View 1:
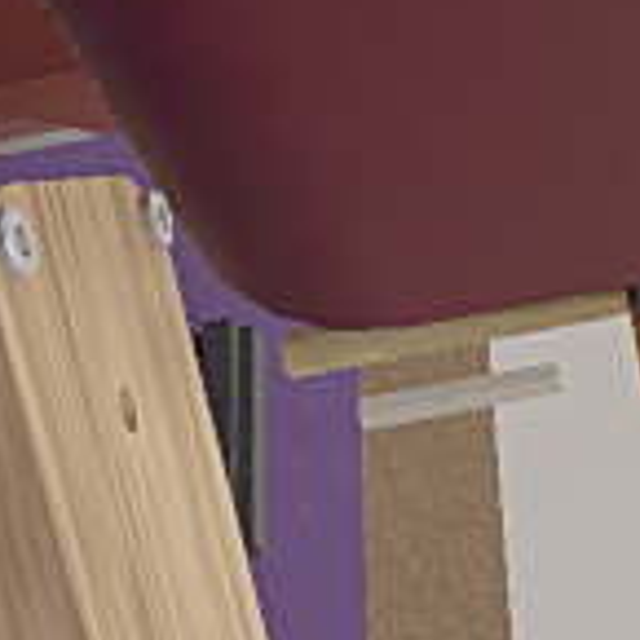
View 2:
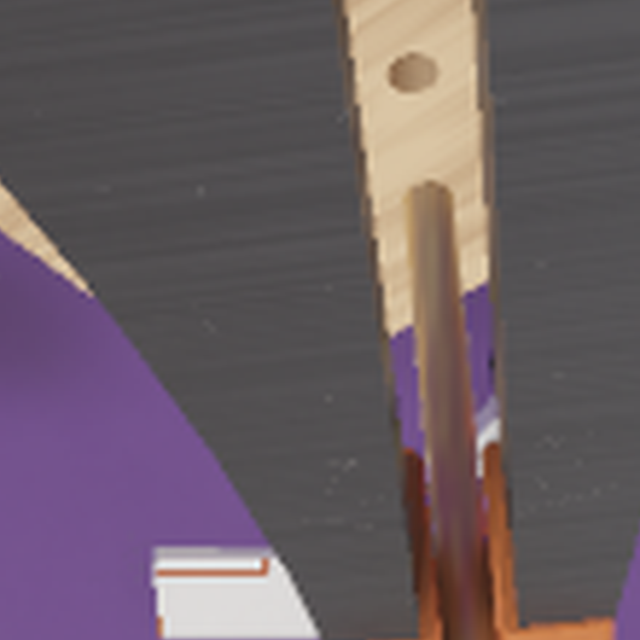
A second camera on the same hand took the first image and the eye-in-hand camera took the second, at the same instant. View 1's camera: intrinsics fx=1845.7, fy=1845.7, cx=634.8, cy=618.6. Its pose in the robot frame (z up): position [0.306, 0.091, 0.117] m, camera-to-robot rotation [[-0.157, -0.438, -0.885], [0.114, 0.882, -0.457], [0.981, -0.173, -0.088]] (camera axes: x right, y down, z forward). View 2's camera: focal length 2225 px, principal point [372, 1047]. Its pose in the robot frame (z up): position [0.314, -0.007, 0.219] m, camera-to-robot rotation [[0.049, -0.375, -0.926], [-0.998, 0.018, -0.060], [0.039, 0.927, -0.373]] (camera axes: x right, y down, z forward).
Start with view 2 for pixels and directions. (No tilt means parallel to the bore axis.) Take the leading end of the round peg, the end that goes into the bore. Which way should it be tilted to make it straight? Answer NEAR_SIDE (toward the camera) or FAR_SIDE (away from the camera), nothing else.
FAR_SIDE
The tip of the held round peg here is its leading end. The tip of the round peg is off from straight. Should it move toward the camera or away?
away
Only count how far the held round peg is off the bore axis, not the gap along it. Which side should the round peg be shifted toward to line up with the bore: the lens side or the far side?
the far side
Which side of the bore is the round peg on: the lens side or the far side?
the lens side
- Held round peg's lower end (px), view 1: [286, 356]
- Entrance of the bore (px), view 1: [128, 408]
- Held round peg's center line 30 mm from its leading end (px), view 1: [567, 303]
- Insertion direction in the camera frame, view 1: [-0.98, 0.17, 0.09]
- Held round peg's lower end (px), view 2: [427, 198]
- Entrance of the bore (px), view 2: [412, 73]
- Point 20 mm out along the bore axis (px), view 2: [422, 235]
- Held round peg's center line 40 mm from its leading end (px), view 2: [463, 574]
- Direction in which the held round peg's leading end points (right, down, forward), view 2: [-0.07, -0.94, 0.33]
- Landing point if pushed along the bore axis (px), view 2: [418, 46]
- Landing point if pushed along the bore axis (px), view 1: [115, 389]
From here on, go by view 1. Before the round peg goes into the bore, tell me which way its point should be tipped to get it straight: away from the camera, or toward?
Away
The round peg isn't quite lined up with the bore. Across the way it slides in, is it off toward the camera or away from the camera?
toward
